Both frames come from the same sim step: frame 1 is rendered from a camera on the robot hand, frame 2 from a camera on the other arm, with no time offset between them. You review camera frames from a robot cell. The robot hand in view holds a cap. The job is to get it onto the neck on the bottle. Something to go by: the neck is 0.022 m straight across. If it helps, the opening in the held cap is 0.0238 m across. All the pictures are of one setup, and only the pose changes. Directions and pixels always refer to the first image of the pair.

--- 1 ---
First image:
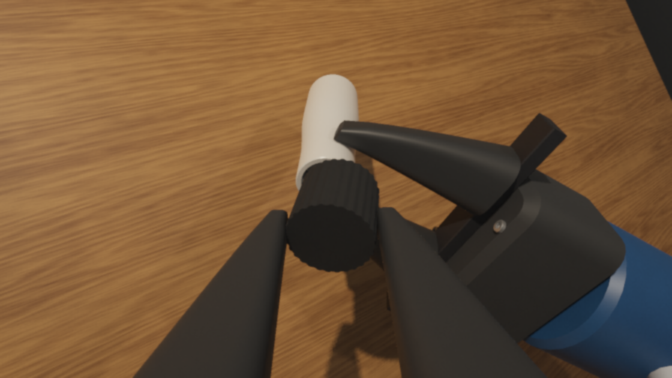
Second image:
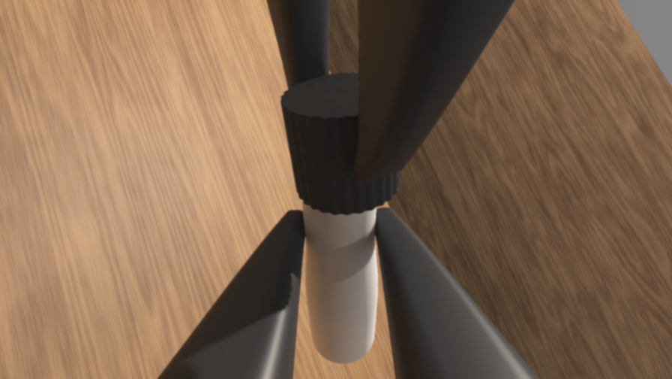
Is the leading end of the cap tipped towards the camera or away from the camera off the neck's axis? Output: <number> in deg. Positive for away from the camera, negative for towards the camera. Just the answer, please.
-1

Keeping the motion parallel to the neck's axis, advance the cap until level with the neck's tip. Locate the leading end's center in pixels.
x=340, y=183

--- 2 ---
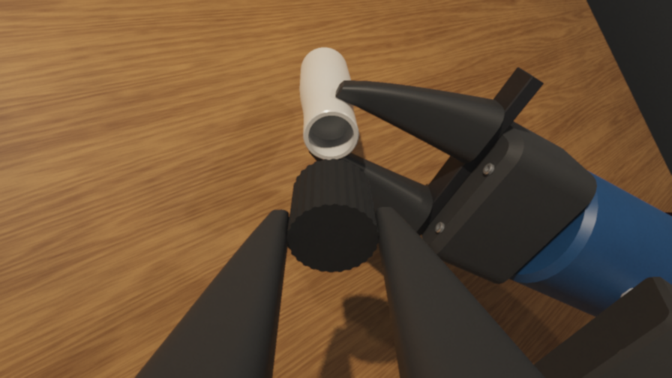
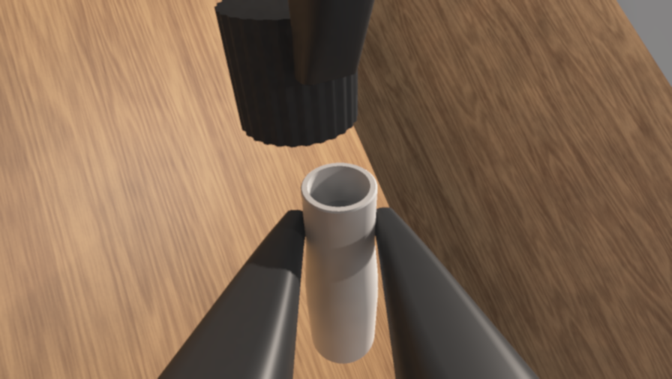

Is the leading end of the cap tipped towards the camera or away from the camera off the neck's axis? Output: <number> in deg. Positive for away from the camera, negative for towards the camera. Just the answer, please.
0

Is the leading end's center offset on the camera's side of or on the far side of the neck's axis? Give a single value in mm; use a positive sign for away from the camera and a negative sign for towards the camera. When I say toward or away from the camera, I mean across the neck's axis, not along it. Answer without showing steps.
9

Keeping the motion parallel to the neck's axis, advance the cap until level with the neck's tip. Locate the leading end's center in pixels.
x=328, y=157

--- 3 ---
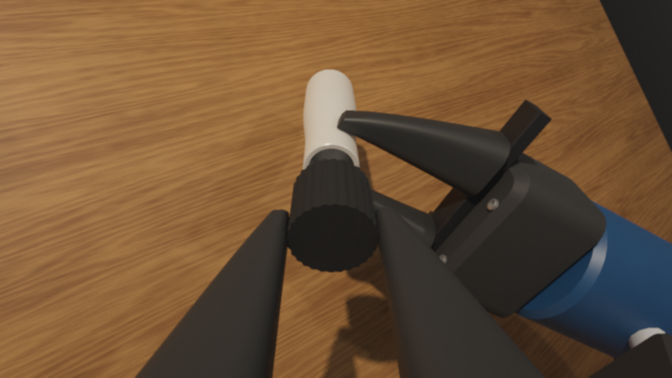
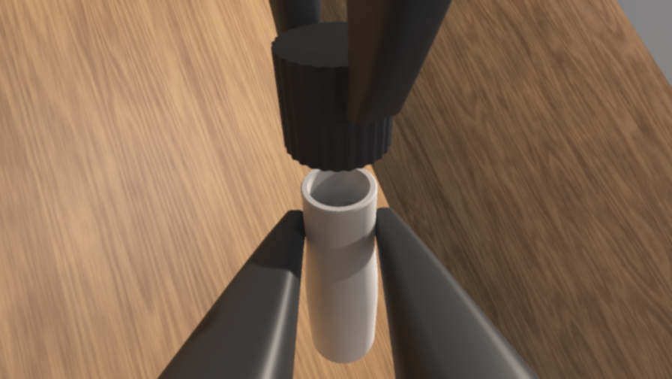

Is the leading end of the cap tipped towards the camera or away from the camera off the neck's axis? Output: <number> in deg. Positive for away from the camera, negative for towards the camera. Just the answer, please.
0

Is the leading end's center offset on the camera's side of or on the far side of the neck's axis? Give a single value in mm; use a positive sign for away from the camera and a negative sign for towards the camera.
0

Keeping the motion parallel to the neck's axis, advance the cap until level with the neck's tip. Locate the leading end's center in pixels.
x=331, y=168
